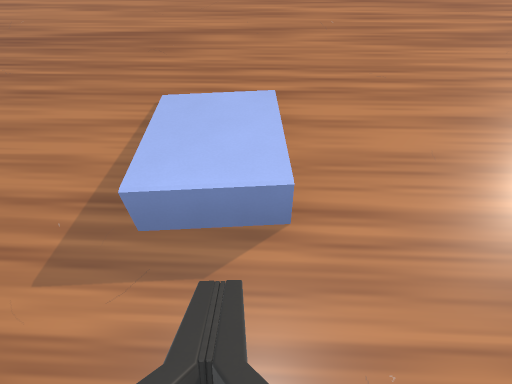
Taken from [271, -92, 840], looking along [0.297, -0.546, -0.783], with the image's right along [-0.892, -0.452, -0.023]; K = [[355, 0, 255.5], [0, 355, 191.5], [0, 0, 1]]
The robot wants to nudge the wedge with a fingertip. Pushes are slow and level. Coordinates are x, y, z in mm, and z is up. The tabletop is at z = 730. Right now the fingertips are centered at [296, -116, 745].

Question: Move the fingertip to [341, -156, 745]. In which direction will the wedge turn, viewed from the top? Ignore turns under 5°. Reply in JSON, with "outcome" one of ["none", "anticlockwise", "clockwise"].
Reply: {"outcome": "clockwise"}

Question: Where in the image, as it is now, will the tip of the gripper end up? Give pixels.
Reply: [172, 165]
